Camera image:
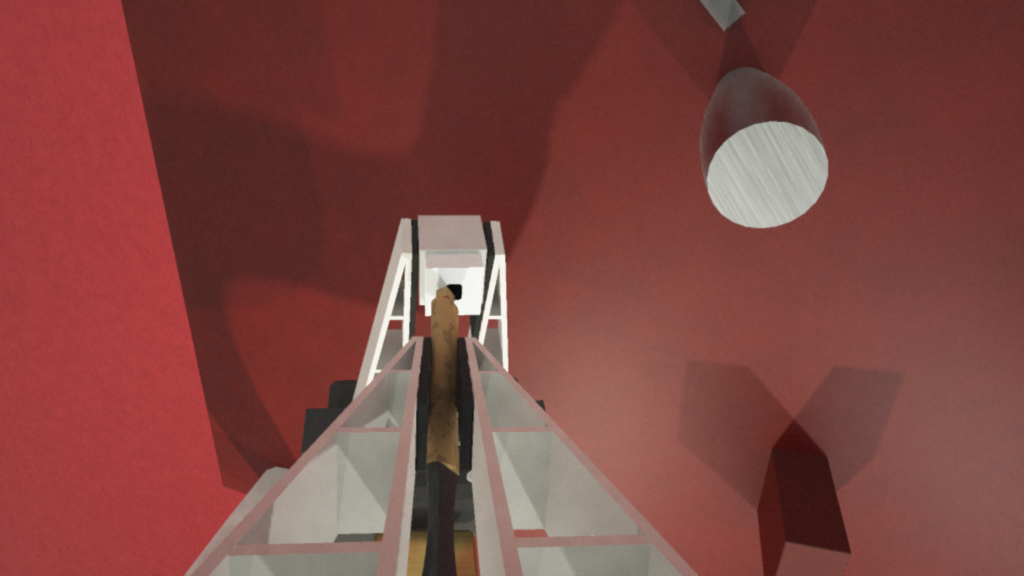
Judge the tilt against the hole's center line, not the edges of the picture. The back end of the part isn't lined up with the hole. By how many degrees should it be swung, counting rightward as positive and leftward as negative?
+5°
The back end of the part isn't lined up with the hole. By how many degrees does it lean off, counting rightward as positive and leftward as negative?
-5°
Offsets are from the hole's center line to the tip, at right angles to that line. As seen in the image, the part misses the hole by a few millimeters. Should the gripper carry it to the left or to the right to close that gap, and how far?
To the right, 2.4 mm
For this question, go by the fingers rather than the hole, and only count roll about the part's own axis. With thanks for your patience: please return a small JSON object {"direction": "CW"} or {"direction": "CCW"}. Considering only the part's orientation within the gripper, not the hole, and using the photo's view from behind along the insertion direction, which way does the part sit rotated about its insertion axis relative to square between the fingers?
{"direction": "CCW"}
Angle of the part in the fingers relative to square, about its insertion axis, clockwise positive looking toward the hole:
-30°
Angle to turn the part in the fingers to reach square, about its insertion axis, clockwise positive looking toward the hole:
+30°
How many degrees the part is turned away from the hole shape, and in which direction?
30° counterclockwise
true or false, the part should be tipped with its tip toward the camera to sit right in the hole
false
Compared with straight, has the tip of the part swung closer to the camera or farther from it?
closer
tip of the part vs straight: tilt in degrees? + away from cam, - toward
-10°
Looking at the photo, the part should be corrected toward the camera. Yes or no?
No
